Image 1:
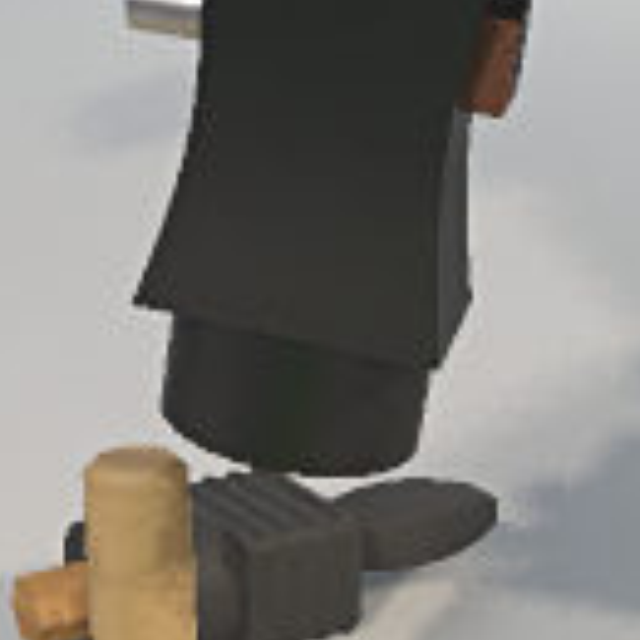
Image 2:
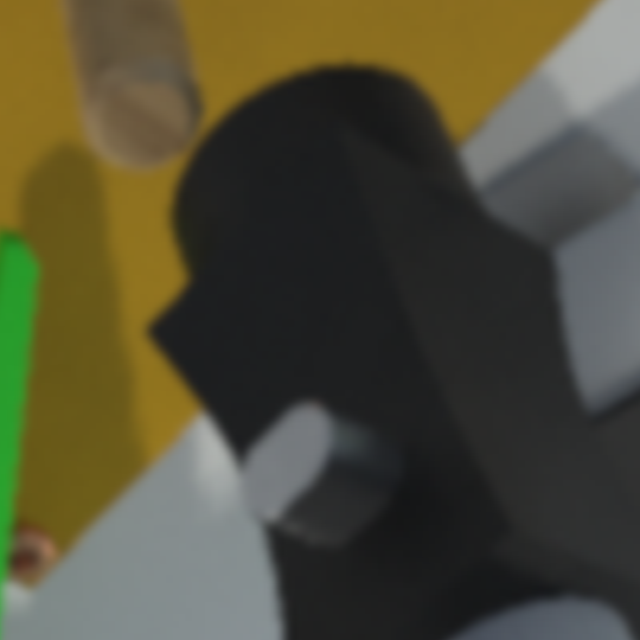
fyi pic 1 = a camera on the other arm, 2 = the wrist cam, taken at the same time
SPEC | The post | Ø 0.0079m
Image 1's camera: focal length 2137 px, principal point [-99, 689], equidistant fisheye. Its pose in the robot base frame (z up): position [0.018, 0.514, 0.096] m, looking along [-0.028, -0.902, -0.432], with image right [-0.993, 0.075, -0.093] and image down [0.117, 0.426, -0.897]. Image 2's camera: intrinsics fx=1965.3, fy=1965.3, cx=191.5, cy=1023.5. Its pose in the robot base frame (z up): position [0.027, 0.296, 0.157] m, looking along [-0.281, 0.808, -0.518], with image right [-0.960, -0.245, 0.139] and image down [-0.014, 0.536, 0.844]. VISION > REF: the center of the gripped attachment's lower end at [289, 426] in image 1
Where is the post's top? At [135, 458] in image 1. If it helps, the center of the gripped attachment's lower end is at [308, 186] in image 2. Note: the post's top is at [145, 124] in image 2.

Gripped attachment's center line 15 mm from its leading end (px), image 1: [319, 231]
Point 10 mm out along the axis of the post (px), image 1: [127, 328]
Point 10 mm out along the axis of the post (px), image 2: [165, 222]
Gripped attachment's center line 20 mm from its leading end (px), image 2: [404, 413]
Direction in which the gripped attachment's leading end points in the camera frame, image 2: [-0.27, -0.87, 0.40]
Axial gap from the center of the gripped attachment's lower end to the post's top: 1.8 mm
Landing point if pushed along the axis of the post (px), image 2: [303, 169]
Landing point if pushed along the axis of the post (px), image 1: [289, 449]
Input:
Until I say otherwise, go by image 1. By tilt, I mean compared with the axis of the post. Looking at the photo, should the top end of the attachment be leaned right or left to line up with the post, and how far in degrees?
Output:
Left, 10°
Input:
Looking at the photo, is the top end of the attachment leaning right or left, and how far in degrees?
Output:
Right, 10°
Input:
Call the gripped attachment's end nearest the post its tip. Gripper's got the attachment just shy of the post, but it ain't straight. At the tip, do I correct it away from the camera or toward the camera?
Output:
Toward
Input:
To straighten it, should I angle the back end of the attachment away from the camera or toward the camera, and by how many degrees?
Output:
Away from the camera, 3 degrees
